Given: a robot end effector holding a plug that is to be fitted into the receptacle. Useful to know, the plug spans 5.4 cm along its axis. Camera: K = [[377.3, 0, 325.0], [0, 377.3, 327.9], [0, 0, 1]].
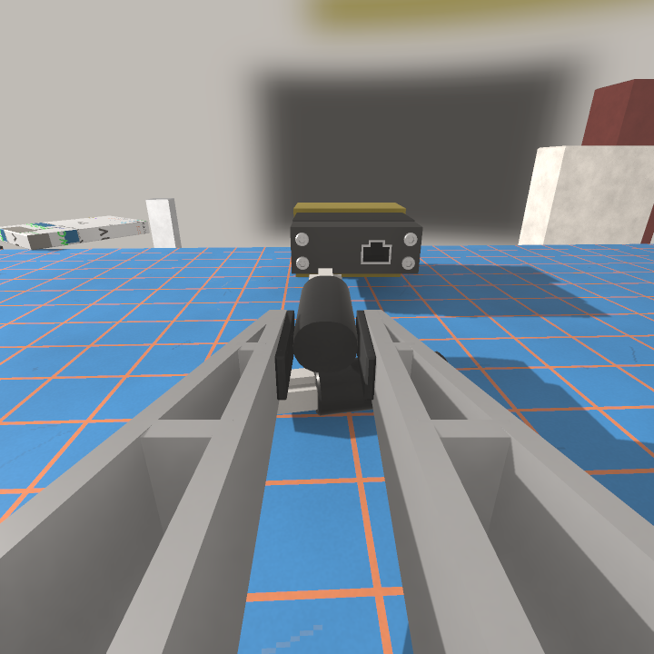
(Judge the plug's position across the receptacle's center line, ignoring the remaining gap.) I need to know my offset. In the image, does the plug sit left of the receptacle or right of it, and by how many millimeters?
Left of it, 24.2 mm
